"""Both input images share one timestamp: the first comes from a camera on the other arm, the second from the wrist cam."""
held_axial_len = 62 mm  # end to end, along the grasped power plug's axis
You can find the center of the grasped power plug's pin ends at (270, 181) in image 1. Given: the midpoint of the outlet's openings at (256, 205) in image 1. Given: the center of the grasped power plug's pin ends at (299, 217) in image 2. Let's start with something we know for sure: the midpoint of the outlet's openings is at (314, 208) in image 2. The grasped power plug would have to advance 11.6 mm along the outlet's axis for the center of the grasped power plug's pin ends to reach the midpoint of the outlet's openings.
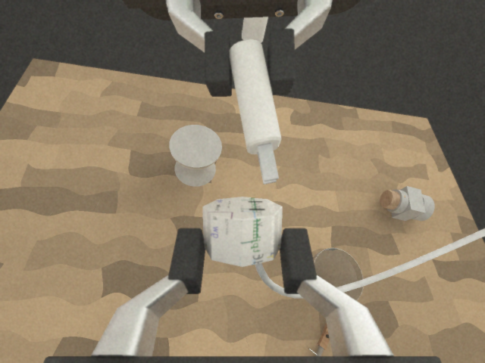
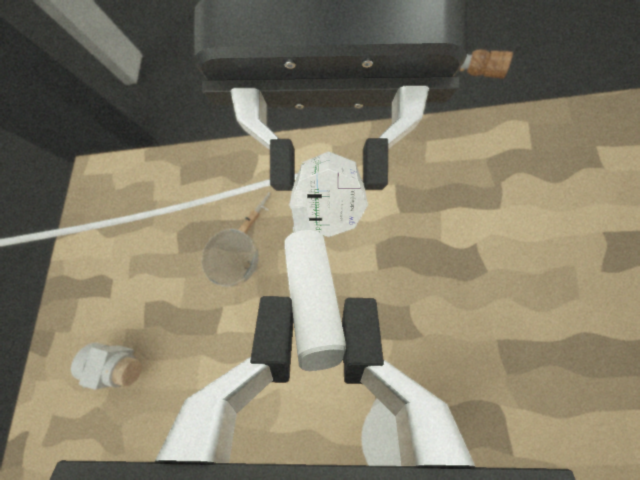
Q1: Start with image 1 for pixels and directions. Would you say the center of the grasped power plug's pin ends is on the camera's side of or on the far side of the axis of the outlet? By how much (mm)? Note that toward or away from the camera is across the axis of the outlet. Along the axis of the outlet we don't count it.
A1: camera's side, 1.5 mm

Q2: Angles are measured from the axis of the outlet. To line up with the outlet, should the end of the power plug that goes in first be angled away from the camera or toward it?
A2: away

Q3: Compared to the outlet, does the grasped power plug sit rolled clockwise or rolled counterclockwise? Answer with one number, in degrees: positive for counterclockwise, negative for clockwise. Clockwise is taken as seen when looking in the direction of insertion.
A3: -2

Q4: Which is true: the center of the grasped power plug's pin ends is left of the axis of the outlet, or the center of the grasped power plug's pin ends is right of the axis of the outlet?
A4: right

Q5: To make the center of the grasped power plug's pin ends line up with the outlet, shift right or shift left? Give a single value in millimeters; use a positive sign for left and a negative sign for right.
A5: 6.5

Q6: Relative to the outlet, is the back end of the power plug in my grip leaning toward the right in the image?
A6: No

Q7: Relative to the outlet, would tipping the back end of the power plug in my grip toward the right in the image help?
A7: Yes
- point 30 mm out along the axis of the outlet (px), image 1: (256, 140)
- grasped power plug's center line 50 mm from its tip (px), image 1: (250, 79)
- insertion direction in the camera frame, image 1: [0.00, 0.98, 0.18]
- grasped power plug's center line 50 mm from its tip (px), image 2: (316, 325)
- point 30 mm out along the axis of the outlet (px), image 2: (311, 247)
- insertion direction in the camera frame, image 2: [0.03, -0.60, 0.80]
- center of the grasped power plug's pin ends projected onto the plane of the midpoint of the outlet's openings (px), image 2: (301, 204)
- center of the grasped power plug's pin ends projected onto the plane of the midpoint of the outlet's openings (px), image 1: (270, 206)

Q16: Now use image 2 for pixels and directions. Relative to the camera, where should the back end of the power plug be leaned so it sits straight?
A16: Toward the camera

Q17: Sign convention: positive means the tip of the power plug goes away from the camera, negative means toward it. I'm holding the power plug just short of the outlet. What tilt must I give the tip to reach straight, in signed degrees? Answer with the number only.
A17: 16
